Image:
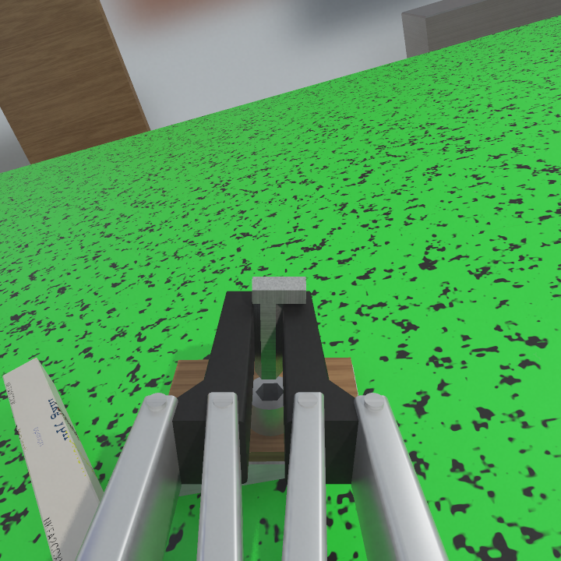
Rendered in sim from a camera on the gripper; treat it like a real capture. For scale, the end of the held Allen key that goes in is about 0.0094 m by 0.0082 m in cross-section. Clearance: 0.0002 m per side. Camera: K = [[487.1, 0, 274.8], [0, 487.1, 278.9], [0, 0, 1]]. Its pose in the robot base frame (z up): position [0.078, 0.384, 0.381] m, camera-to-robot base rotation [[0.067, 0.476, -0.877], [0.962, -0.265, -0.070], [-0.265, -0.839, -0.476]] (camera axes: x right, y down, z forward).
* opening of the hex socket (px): [269, 391]
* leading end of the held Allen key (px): [268, 372]
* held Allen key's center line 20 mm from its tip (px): [268, 323]
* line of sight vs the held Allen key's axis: 50 deg
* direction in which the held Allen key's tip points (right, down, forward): [0.00, 0.87, 0.50]
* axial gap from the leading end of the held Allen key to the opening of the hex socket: 8 mm
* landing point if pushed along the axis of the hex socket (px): [269, 389]

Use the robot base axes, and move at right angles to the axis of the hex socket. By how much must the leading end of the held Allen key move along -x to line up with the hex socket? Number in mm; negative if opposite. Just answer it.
-1

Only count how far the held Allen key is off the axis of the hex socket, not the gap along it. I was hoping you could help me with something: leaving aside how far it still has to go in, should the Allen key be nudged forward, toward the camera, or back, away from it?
forward

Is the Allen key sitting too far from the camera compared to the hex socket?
Yes

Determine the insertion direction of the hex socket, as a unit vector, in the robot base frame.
[-0.02, -0.24, -0.97]

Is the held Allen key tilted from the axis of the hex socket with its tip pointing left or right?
left

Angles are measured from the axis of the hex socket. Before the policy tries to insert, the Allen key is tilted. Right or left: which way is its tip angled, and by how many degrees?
Left, 2 degrees

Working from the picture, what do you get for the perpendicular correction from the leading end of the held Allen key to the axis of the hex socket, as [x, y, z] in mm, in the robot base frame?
[1.1, 0.1, 0.0]

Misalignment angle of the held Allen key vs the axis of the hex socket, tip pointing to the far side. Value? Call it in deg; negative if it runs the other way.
0
